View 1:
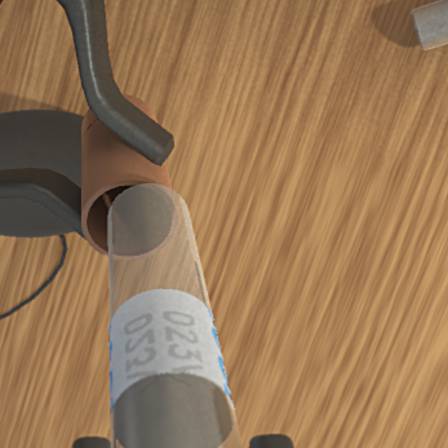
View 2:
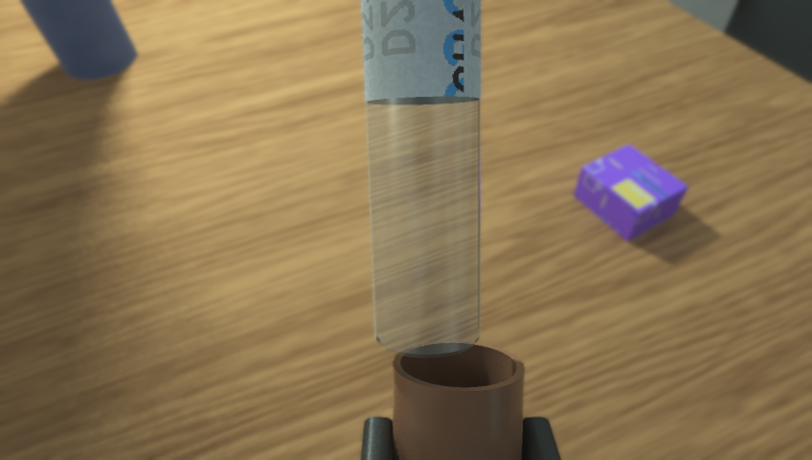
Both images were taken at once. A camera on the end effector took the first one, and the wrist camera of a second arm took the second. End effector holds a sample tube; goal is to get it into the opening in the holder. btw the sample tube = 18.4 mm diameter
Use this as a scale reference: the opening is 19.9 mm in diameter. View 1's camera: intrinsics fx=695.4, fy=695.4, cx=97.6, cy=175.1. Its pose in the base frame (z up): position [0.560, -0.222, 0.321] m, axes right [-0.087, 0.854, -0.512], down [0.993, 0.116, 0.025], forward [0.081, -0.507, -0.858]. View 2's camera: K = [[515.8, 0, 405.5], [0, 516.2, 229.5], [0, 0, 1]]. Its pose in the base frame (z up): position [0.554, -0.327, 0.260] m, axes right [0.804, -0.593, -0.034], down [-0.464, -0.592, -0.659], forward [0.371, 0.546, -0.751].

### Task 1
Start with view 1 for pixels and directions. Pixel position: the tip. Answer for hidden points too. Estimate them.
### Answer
[148, 217]

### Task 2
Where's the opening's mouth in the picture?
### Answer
[129, 221]

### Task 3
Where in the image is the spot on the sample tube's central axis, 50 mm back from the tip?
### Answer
[166, 372]

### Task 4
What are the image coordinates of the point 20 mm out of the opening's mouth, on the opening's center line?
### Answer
[134, 274]

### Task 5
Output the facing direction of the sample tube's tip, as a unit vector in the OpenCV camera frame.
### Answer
[0.00, -0.45, 0.90]

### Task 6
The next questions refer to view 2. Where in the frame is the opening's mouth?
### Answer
[458, 362]

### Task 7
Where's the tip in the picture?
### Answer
[427, 338]

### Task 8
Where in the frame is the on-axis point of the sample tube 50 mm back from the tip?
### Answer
[421, 35]

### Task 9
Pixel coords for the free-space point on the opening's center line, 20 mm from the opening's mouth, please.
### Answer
[460, 248]

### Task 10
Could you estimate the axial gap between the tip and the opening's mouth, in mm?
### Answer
3.9 mm

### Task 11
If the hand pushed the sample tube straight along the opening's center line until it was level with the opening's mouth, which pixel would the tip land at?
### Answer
[427, 359]

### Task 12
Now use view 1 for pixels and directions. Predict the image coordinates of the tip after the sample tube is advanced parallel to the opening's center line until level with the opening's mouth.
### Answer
[146, 208]

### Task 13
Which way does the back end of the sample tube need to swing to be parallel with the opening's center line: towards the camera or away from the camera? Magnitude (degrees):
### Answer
Away, 3 degrees

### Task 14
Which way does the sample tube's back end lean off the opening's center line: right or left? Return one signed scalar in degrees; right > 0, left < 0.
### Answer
-1

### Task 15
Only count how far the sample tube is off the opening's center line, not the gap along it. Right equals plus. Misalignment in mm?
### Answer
4.4 mm

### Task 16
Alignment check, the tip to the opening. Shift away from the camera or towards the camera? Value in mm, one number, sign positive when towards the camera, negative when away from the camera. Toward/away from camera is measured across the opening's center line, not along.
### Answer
-3.1

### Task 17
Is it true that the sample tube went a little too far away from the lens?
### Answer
No

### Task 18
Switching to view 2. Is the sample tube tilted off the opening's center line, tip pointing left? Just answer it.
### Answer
No

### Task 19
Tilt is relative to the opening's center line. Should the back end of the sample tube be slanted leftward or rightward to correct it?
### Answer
It should be slanted rightward.

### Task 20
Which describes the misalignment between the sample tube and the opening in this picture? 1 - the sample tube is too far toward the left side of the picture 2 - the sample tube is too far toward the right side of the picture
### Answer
1

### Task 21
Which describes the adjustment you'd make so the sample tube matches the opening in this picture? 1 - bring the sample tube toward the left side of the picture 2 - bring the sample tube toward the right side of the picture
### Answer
2
